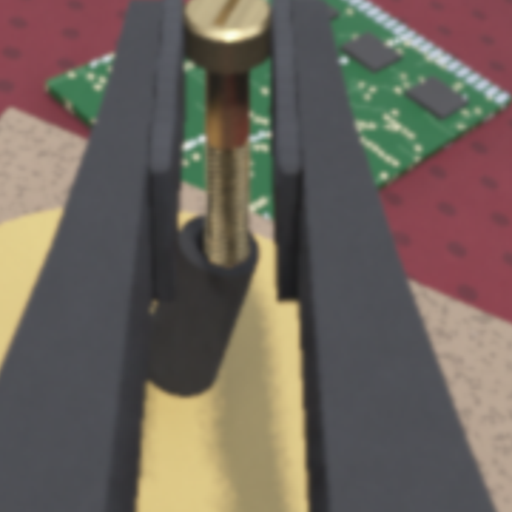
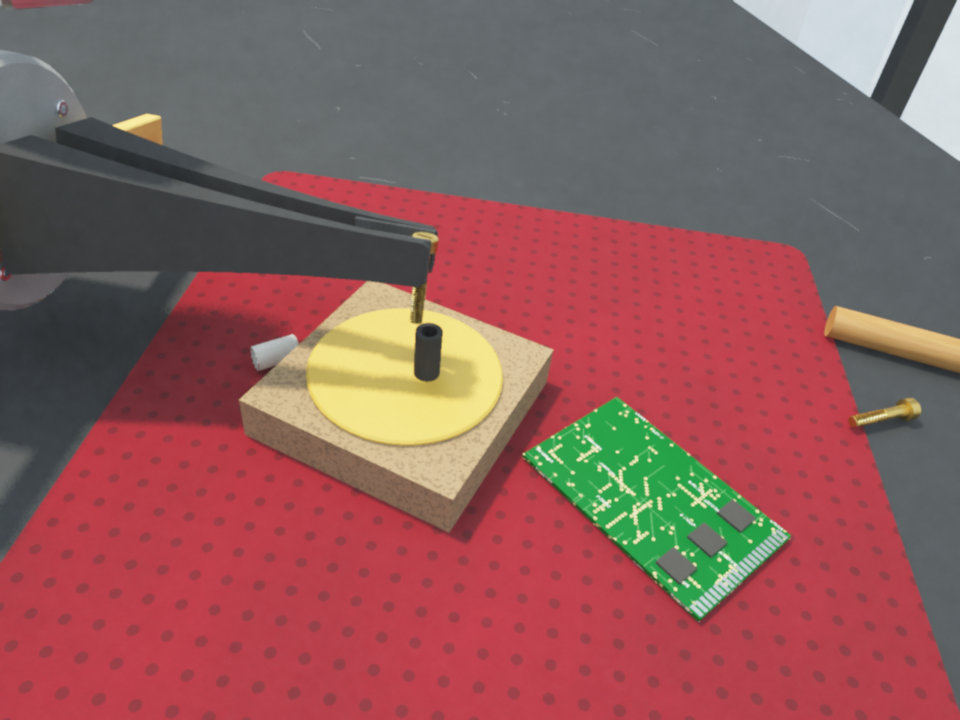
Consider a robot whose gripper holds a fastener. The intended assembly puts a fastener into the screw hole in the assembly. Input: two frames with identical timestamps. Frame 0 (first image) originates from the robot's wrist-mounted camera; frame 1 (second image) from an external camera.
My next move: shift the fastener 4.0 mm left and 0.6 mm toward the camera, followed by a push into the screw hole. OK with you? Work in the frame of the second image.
Not yet. That move goes the wrong way. Tilt the fastener's top 3° left and 15° toward the camera, pivoting on its tip. Move the fastener 4.0 mm right and 0.6 mm toward the camera. Then push it straight in.
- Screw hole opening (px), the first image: (219, 244)
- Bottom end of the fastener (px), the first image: (227, 251)
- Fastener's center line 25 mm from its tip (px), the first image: (227, 22)
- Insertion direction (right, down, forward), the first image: [-0.25, 0.85, 0.46]
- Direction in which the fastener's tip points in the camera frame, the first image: [0.00, 0.88, 0.47]
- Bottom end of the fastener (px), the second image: (416, 321)
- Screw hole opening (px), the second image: (429, 331)
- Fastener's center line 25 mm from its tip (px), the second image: (424, 240)
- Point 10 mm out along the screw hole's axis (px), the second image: (430, 304)
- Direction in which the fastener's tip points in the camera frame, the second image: [-0.13, 0.88, 0.46]
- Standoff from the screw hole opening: 3.0 mm
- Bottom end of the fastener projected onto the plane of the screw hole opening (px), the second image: (415, 329)
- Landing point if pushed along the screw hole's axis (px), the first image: (219, 274)
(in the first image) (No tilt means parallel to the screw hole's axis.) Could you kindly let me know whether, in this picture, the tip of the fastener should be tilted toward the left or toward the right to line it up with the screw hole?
The tip should be tilted toward the left.
